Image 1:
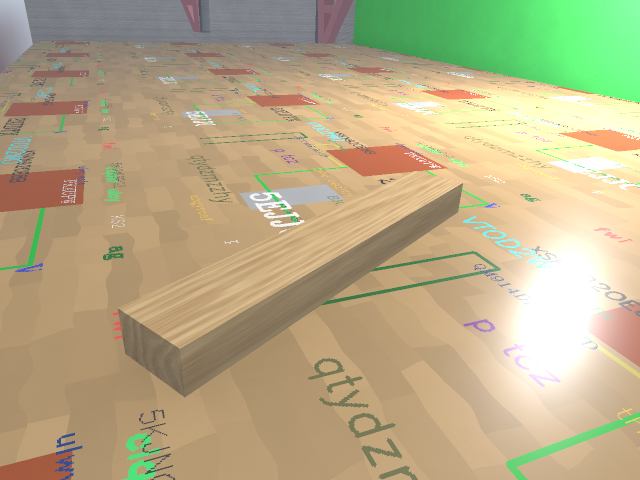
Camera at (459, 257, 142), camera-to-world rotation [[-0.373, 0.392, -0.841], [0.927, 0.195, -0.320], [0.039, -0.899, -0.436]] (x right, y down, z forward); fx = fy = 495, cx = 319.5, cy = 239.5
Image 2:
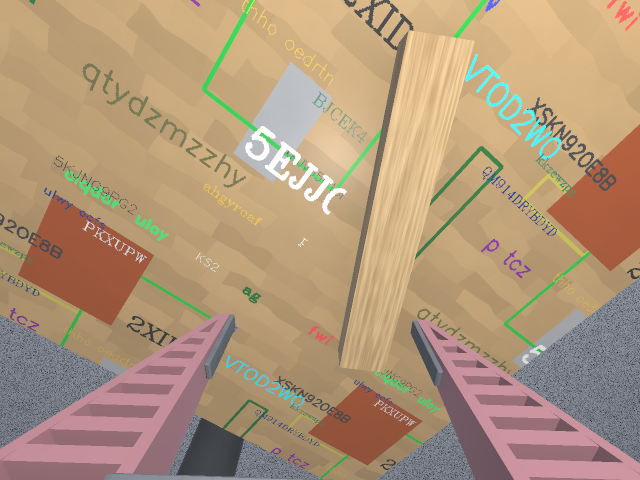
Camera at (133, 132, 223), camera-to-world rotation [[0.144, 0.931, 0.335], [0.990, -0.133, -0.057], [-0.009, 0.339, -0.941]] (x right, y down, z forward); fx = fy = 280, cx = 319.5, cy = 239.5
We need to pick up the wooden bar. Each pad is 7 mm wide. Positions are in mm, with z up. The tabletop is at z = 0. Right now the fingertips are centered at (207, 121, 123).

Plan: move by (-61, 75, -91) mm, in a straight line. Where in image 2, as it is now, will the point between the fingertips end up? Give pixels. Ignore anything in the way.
(424, 143)

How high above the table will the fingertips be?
33 mm

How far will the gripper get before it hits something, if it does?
All the way
